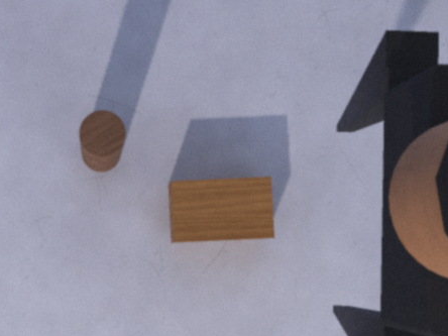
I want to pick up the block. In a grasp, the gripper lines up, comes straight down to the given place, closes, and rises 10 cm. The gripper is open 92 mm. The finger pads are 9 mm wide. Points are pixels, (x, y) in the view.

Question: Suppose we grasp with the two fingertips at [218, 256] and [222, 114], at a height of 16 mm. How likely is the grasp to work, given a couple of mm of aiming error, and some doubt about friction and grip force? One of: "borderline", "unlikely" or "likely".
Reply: likely
